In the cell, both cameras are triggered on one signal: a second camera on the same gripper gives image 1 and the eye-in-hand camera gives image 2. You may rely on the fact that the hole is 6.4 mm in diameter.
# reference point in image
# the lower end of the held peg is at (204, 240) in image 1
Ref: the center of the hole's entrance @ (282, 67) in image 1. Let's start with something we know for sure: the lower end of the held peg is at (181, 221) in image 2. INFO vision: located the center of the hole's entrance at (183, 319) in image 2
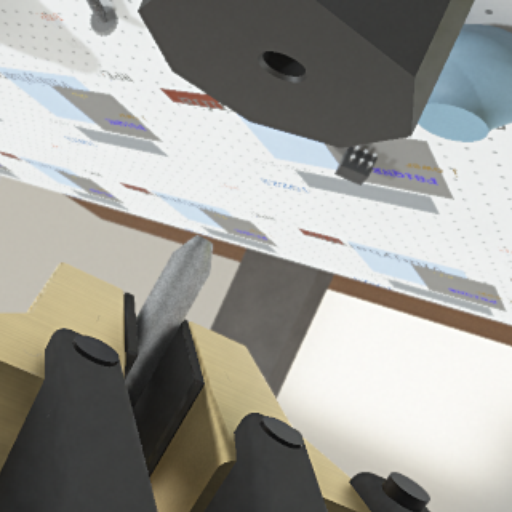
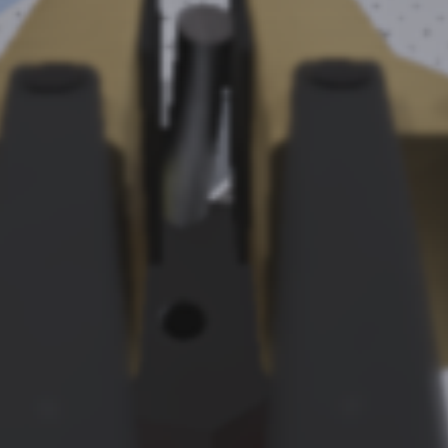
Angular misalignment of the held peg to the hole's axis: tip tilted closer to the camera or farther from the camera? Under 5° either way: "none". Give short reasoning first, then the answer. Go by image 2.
If it were straight, the held peg would be seen about 37° from end-on
It's seen about 37° from end-on
Its tail end leans 37 - 37 = 0°
Final answer: none
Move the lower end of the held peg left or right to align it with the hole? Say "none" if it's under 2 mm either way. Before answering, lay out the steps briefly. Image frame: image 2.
Tip at (181, 221), hole at (183, 319)
Gap along the axis ≈ 26.1 mm
Pushed straight in, it lands at (186, 328)
Its miss has a component of 2.1 px right
Scale that way ≈ 6.89 px/mm
Offset = 2.1 / 6.89 = 0.3 mm
Final answer: none
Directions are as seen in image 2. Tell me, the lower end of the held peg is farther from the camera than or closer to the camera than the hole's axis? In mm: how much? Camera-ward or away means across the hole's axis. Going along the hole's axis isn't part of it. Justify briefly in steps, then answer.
Image 2: tip at (181, 221), hole at (183, 319)
Image 1: tip at (204, 240), hole at (282, 67)
Let g be the gap along the axis, d the offset away from image 2's camera, and s the offset to the right in image 2
s ≈ 0.3 mm
In image 2 it looks 11.9 mm out along the axis: 0.51 g + 0.86 d = 11.9
In image 1 it looks 23.2 mm out along the axis: 0.92 g + 0.39 d - 0.07 s = 23.2
Solving: g = 25.9 mm, d = -1.5 mm
Final answer: Closer, 1.5 mm
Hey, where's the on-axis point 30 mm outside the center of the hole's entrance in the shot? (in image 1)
(192, 267)
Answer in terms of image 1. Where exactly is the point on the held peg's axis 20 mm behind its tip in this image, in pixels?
(132, 366)
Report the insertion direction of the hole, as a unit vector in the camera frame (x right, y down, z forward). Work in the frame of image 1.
[0.41, -0.91, -0.06]
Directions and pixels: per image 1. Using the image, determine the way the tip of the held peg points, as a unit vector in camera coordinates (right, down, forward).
[0.49, -0.87, -0.05]
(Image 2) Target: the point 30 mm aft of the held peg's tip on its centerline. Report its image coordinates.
(204, 38)
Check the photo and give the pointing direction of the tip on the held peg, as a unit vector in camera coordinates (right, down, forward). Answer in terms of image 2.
[-0.09, 0.72, 0.69]
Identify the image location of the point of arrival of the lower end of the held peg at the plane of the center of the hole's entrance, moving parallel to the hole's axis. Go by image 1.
(284, 62)
